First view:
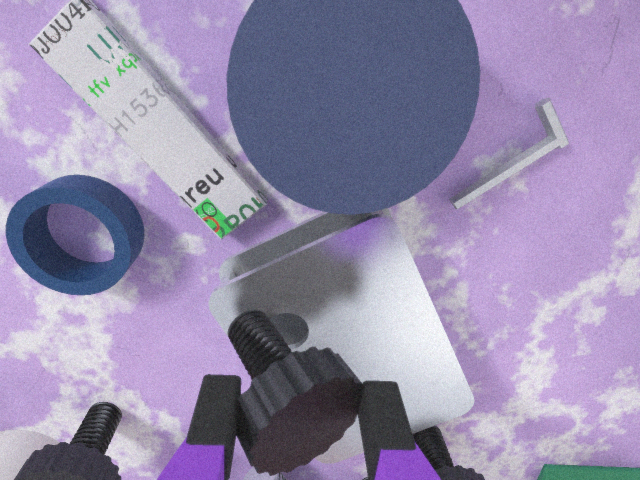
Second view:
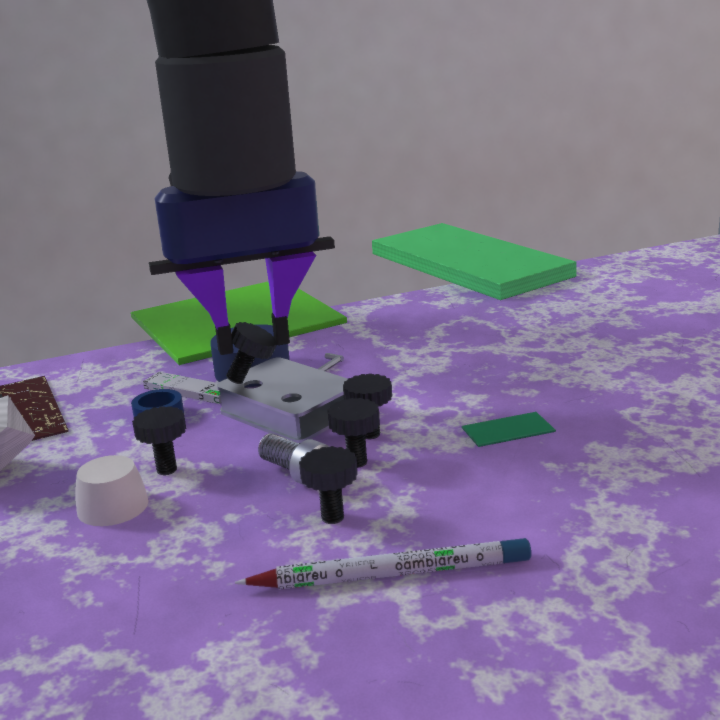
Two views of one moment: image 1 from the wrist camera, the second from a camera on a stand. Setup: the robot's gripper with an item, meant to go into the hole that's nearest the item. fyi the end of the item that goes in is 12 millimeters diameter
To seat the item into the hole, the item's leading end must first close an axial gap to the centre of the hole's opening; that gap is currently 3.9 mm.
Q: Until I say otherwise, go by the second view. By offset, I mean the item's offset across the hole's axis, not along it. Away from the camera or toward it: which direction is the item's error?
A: Away from the camera.

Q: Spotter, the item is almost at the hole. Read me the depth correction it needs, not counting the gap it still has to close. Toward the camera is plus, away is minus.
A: +2.7 mm

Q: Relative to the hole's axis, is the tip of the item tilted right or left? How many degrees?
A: left, 30°

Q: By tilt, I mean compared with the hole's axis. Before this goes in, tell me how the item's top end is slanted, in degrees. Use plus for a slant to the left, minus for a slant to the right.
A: -30°
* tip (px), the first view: [247, 325]
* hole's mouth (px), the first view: [286, 331]
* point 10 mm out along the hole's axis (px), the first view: [285, 354]
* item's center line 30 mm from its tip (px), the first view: [301, 412]
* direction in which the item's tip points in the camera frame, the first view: [-0.52, -0.50, 0.69]
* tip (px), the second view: [234, 379]
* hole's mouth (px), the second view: [252, 384]
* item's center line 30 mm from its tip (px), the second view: [253, 339]
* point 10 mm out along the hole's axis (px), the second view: [251, 369]
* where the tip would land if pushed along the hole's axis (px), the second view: [235, 384]
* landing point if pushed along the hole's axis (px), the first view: [248, 317]
